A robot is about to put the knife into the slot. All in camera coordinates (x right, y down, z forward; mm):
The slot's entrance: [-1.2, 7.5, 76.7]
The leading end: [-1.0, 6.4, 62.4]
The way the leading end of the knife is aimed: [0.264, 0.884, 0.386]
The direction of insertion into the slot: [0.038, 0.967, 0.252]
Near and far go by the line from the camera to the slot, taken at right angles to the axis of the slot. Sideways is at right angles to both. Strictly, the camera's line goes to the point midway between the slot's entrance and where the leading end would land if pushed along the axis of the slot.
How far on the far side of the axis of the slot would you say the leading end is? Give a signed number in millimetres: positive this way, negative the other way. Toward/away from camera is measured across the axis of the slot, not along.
-14
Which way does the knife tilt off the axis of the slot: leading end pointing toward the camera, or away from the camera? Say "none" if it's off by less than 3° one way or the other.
Away
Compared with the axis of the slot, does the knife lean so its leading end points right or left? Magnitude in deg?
Right, 13°
